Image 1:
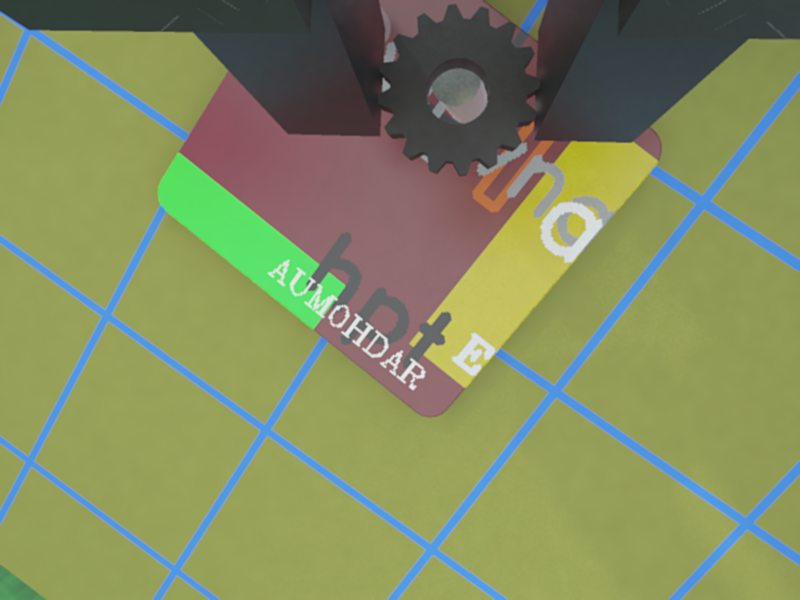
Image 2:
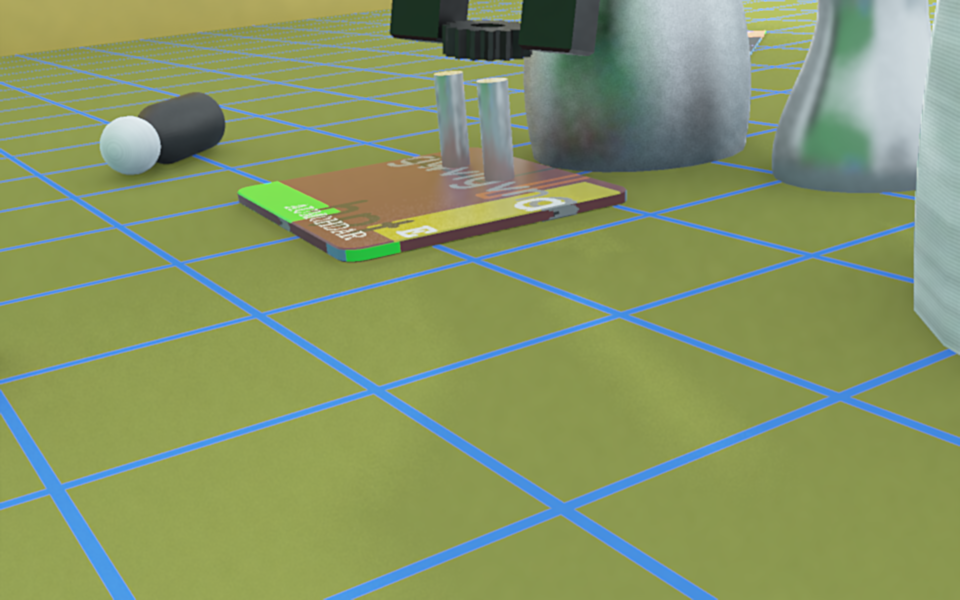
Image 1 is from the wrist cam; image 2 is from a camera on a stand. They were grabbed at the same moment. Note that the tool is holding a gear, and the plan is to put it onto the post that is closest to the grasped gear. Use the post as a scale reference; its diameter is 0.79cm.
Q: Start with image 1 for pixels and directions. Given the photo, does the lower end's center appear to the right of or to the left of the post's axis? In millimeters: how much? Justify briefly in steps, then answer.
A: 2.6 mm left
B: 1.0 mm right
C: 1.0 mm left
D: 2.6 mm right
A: Lower end at x=457, y=99, post at x=455, y=80
Gap along the axis ≈ 6.9 mm
Pushed straight on, it lands at x=461, y=106
Its miss has a component of 6.4 px to the right
Scale that way ≈ 6.31 px/mm
Offset = 6.4 / 6.31 = 1.0 mm
So: B
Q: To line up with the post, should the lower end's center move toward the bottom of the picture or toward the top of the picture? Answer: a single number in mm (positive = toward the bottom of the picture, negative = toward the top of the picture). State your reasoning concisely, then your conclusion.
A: Lower end at x=457, y=99, post at x=455, y=80
Gap along the axis ≈ 6.9 mm
Pushed straight on, it lands at x=461, y=106
Its miss has a component of 25.8 px toward the bottom of the picture
Scale that way ≈ 6.59 px/mm
Offset = 25.8 / 6.59 = 3.9 mm
So: -3.9
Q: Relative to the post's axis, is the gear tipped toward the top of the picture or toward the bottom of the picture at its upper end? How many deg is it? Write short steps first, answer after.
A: Lower end at x=457, y=99
10 mm back along its center line: x=458, y=87
If it were straight, that would be at x=450, y=88
The difference has a component of 0.2 px toward the top of the picture
At about 7.93 px/mm, that's 0.2 / 7.93 = 0.0 mm
Its upper end leans asin(0.0 / 10) = 0° that way
So: 0°
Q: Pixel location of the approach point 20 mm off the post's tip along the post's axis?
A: x=440, y=51
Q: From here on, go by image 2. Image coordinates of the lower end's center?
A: x=487, y=54
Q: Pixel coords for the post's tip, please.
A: x=492, y=80
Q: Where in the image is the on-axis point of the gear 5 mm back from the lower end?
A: x=487, y=33
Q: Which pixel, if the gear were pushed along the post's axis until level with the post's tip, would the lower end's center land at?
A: x=489, y=82
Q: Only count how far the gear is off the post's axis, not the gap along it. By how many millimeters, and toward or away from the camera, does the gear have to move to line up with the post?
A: 4.0 mm away from the camera.
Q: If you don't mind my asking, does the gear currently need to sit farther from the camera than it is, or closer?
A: farther
